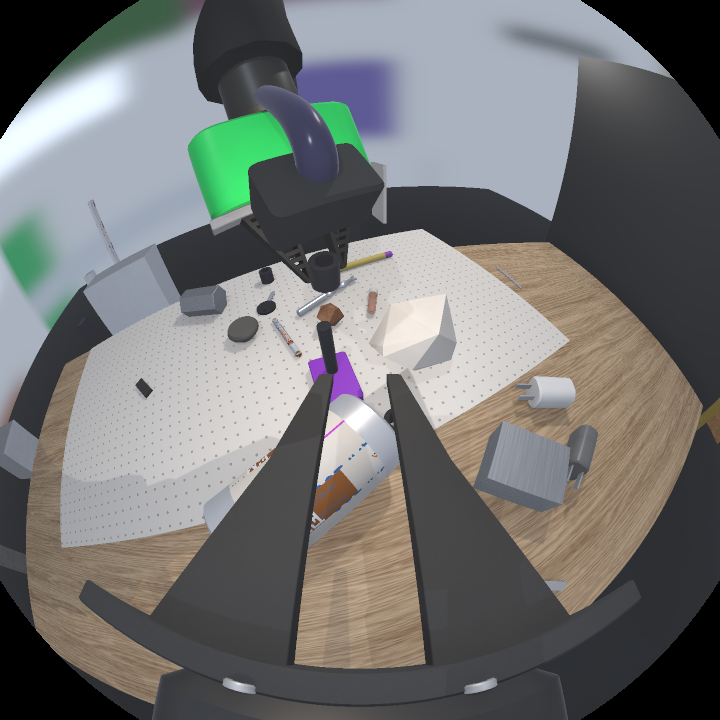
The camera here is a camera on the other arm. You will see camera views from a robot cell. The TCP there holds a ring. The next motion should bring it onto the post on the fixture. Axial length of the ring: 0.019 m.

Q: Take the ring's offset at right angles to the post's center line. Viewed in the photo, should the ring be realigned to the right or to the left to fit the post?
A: Left

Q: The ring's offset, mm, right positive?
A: 6.5 mm

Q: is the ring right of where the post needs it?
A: yes

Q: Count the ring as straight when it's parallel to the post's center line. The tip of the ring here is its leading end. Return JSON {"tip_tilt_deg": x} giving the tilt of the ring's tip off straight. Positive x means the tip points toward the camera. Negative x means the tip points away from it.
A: {"tip_tilt_deg": -10}

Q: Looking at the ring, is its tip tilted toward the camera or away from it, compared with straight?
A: away
